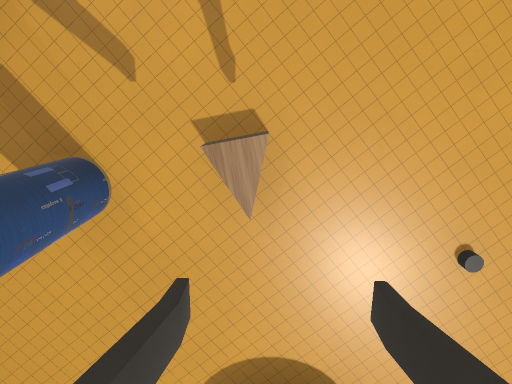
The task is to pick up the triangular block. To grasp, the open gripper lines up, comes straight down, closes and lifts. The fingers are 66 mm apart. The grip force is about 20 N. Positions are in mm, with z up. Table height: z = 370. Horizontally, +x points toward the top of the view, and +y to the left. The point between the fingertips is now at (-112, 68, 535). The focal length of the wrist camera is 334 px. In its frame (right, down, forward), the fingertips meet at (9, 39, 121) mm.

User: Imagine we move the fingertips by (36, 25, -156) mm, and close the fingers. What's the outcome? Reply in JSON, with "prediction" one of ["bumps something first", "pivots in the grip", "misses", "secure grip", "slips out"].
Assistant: {"prediction": "secure grip"}

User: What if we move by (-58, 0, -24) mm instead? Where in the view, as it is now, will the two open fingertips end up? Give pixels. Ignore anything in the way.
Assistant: (206, 378) and (345, 381)

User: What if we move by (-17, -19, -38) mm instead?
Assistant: (246, 287) and (383, 289)

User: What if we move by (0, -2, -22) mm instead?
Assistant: (205, 270) and (360, 272)
